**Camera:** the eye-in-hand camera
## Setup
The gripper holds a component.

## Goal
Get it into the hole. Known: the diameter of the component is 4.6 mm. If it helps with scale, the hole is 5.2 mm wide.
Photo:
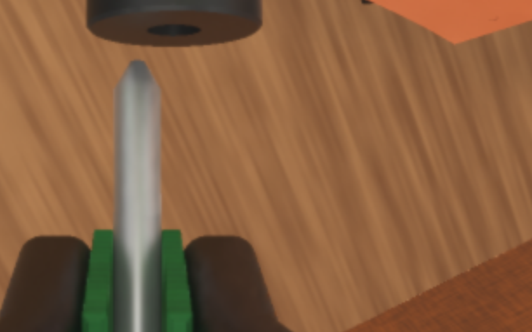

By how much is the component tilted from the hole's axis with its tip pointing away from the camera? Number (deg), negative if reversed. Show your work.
If it were straight, the component would be seen about 80° from end-on
It's seen about 80° from end-on
Its rear end leans 80 - 80 = 0°
Answer: 0

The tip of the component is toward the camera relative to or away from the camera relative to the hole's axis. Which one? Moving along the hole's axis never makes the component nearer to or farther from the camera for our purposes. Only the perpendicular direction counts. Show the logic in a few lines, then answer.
Tip at (137, 61), hole at (173, 30)
Gap along the axis ≈ 2.3 mm
Pushed straight in, it lands at (137, 38)
Its miss has a component of 7.7 px away from the camera
Scale that way ≈ 2.18 px/mm
Offset = 7.7 / 2.18 = 3.5 mm
Answer: away

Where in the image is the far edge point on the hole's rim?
(173, 36)

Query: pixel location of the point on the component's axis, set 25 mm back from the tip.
(137, 321)

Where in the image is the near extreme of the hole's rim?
(174, 24)

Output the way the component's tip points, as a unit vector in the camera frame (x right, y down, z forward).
[0.00, -0.99, 0.14]

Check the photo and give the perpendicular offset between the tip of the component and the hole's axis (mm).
5.0 mm
